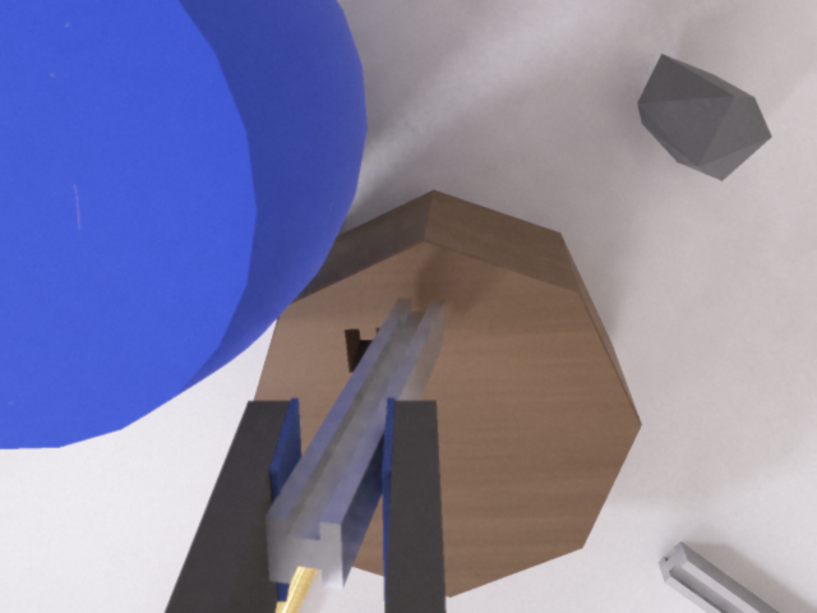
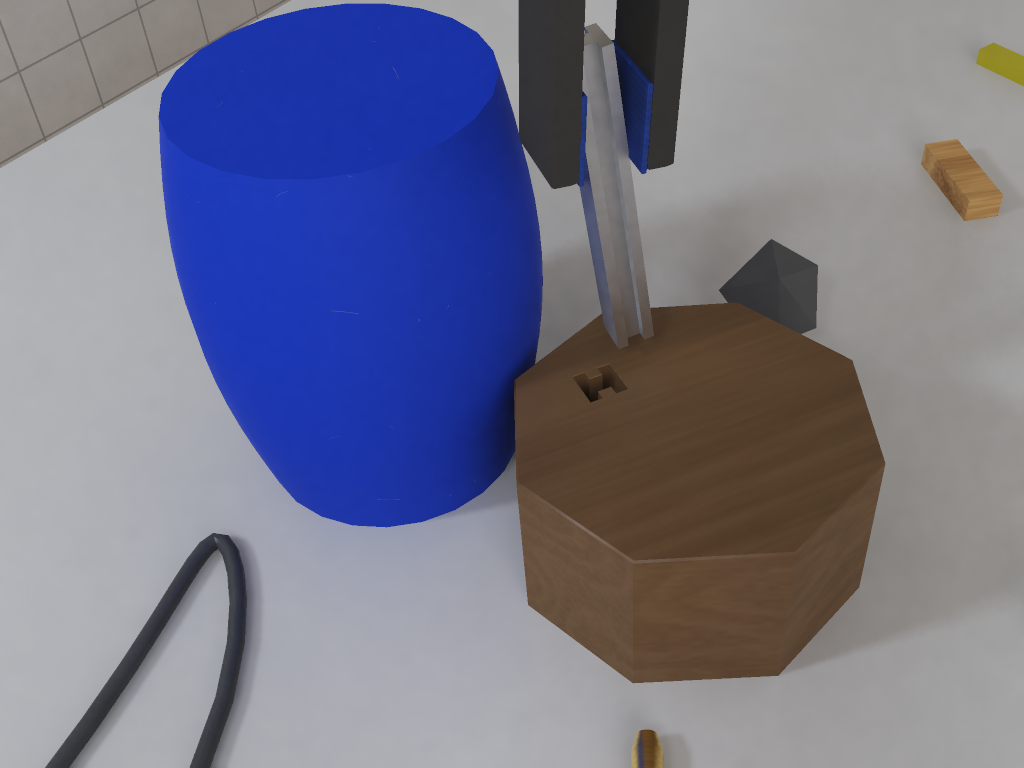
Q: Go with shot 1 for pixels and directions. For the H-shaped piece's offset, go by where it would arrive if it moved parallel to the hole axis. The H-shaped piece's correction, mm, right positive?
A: -9.8 mm
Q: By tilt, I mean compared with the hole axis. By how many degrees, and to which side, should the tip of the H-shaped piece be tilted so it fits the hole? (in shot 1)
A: 7° to the left
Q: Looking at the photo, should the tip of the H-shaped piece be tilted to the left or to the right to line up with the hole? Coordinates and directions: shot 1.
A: To the left.
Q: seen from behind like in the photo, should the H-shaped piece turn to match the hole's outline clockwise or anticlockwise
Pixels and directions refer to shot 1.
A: anticlockwise
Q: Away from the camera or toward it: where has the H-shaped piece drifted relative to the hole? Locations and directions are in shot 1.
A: Toward it
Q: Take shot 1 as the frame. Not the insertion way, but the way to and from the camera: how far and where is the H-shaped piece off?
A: 12.0 mm too close to the camera
